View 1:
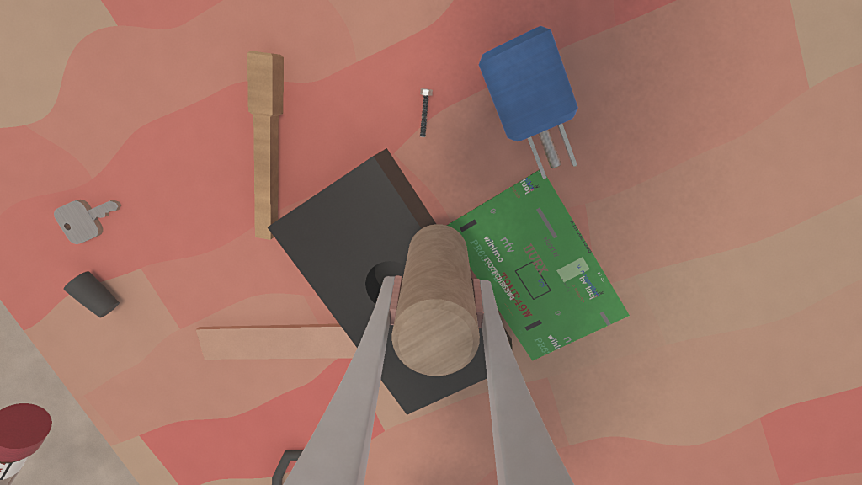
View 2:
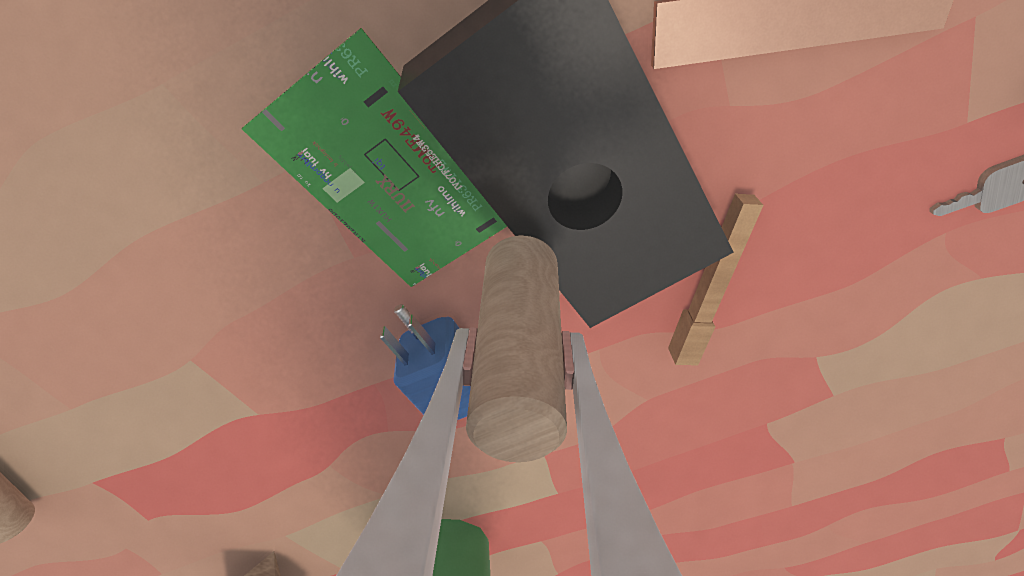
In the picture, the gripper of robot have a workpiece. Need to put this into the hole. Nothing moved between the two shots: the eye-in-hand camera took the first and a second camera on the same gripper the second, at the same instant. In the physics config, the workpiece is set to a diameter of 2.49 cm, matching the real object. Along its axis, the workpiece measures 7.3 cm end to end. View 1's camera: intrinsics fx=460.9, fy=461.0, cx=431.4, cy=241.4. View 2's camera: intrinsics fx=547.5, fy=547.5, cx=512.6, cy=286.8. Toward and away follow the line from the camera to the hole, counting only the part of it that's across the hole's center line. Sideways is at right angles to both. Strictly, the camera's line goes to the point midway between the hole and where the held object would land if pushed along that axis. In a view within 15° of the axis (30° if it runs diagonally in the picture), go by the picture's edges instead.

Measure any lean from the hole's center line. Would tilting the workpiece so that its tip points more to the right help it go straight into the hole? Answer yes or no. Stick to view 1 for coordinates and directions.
yes

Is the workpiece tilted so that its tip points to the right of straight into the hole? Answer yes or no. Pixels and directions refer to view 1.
no

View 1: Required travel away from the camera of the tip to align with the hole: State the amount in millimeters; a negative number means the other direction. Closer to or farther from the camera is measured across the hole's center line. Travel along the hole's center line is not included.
28.1
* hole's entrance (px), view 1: (392, 286)
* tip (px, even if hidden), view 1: (438, 250)
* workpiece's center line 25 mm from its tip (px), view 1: (437, 273)
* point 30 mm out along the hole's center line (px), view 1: (375, 317)
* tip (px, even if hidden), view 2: (521, 262)
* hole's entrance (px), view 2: (585, 197)
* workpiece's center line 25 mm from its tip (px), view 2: (520, 309)
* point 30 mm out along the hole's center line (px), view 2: (604, 248)
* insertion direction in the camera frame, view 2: [-0.09, -0.62, 0.78]
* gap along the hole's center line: 5.8 mm
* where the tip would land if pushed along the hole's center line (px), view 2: (520, 253)
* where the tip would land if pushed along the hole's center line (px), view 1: (439, 246)
